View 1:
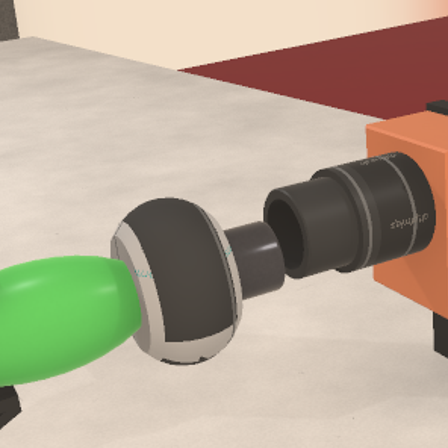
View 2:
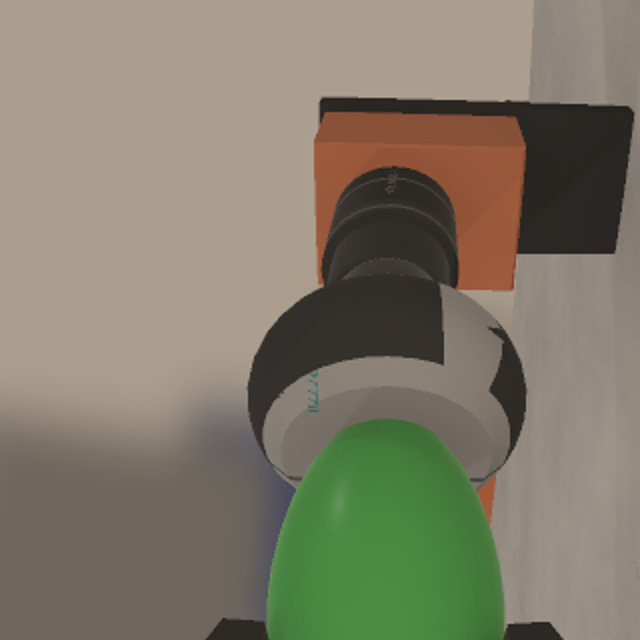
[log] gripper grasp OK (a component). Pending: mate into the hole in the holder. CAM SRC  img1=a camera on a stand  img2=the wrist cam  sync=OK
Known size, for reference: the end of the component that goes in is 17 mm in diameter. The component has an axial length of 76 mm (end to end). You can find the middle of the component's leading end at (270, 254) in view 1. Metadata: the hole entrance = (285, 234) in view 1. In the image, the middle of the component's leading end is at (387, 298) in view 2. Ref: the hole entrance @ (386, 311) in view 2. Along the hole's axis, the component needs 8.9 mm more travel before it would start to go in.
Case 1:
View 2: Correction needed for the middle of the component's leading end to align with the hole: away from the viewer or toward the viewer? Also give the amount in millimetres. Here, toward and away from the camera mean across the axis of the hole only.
8.6 mm away
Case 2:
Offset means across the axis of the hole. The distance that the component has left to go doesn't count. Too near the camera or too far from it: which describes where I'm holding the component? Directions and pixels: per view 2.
Too near the camera.
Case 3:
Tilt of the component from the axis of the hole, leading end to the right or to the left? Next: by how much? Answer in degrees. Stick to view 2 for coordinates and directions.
2.8° left
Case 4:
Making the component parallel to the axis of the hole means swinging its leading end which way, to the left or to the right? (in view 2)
Right
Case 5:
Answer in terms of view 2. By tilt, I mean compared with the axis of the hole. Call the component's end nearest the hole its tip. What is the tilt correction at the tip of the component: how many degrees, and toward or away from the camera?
5.3° away from the camera
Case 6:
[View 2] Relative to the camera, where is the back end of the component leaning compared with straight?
Away from the camera
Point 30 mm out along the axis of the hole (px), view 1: (173, 264)
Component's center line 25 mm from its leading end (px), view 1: (170, 282)
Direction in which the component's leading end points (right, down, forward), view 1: [0.89, -0.25, 0.38]
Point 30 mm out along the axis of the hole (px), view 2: (376, 422)
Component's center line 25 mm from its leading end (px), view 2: (386, 407)
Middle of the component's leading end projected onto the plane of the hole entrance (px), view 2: (390, 271)
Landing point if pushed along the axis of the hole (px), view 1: (302, 245)
